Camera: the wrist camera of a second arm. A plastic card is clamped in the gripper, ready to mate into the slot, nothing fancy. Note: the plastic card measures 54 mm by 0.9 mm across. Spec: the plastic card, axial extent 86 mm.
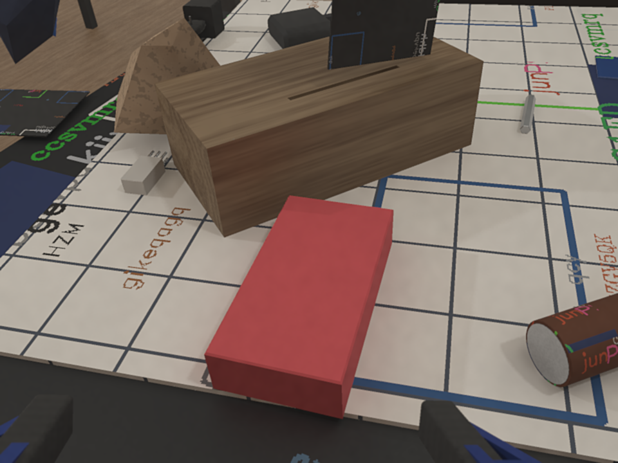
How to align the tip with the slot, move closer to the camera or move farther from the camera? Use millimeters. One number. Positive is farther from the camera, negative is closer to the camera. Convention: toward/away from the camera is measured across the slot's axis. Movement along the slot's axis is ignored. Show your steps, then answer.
Tip at (381, 61), slot at (345, 82)
Gap along the axis ≈ 5.8 mm
Pushed straight in, it lands at (380, 74)
Its miss has a component of 7.3 px farther from the camera
Scale that way ≈ 1.0 px/mm
Offset = 7.3 / 1.0 = 7.3 mm
So: -7.3
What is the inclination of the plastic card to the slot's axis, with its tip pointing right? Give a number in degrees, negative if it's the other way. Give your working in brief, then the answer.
Tip at (381, 61)
20 mm back along its center line: (386, 14)
If it were straight, that would be at (382, 15)
The difference has a component of 4.6 px right
At about 2.43 px/mm, that's 4.6 / 2.43 = 1.9 mm
Its tail end leans asin(1.9 / 20) = 5° that way, so its tip points left
So: -5
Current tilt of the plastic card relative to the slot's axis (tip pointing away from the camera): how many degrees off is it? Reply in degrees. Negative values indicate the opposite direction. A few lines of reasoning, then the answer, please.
Tip at (381, 61)
20 mm back along its center line: (386, 14)
If it were straight, that would be at (382, 15)
The difference has a component of 1.4 px farther from the camera
At about 0.86 px/mm, that's 1.4 / 0.86 = 1.6 mm
Its tail end leans asin(1.6 / 20) = 5° that way, so its tip points closer to the camera
So: -5
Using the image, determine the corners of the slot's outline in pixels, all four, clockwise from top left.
(287, 97), (396, 65), (400, 67), (290, 100)
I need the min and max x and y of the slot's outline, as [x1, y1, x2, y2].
[287, 65, 400, 100]
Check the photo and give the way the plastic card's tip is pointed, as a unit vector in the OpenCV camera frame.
[-0.05, 0.81, 0.58]
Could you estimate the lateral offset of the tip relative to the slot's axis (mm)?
16.9
